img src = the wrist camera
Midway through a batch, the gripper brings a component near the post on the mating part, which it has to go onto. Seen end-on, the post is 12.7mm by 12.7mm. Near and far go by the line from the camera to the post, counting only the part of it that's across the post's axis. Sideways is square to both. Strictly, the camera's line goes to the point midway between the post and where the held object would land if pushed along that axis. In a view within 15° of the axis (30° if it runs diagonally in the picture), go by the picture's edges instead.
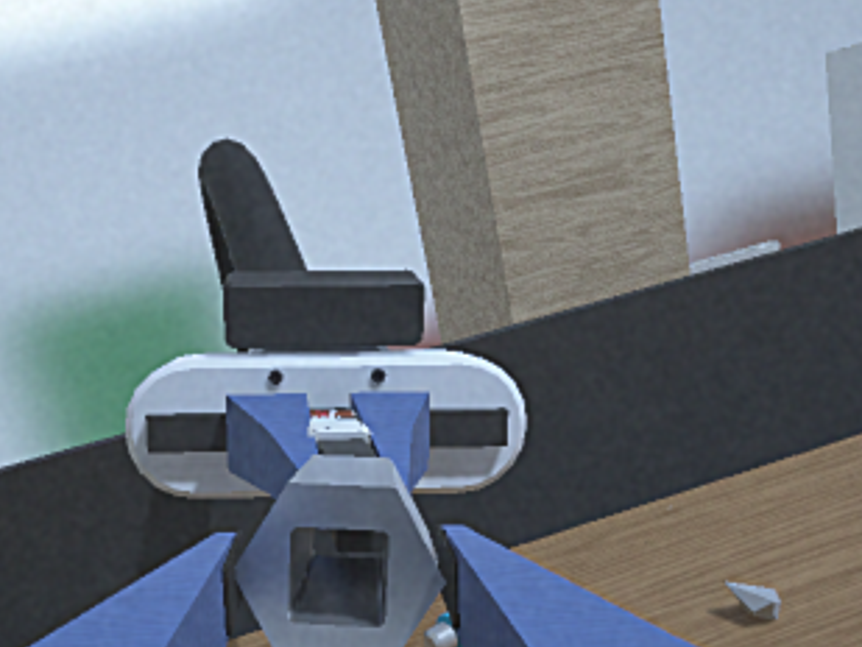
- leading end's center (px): (348, 522)
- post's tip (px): (368, 520)
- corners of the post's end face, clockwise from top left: (335, 488), (402, 487), (401, 551), (336, 553)
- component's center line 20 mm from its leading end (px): (345, 540)
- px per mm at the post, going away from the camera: 5.0
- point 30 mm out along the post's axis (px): (391, 565)
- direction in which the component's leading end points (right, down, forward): [0.08, -0.11, 0.99]
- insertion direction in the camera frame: [-0.05, -0.20, 0.98]
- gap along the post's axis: 4.2 mm
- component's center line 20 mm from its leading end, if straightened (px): (360, 551)
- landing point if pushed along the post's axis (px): (346, 517)

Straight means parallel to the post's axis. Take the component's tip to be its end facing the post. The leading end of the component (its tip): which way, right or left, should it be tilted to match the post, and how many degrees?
Left, 4°

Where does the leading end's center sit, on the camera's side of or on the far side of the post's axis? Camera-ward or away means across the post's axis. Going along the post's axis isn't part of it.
camera's side

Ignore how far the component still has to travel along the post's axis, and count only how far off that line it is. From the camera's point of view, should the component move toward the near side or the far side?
Toward the far side.

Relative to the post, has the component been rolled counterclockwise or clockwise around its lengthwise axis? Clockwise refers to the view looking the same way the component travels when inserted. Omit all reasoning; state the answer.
clockwise

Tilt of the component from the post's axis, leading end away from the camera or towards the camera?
away

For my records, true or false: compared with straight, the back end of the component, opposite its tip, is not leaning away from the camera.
True
